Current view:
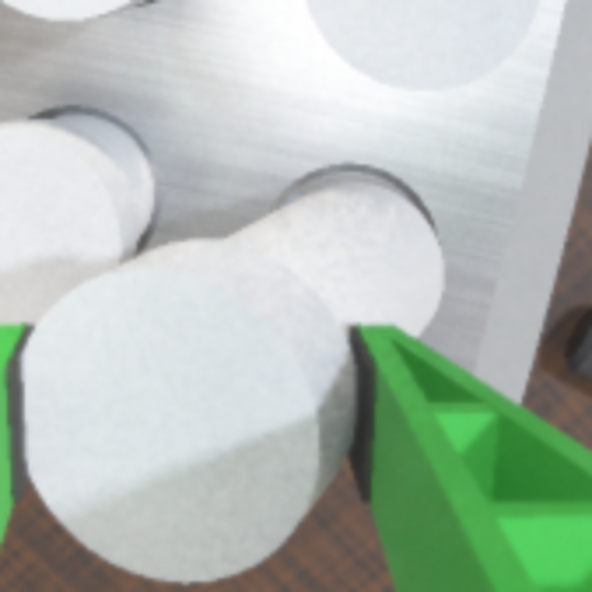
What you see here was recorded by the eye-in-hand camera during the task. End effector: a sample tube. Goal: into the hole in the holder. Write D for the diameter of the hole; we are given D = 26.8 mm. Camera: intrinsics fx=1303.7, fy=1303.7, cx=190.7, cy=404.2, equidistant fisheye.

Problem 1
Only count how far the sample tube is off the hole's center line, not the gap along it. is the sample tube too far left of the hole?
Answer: no

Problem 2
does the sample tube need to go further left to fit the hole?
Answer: yes

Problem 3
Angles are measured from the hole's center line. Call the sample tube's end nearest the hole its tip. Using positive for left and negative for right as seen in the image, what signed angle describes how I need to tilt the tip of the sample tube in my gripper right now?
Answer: 14°

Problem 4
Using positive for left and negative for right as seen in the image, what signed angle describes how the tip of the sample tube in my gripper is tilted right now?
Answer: -14°

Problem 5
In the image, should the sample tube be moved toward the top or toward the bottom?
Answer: Bottom

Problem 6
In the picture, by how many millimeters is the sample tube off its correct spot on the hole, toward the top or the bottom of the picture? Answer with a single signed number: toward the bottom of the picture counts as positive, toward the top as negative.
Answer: -2.6 mm
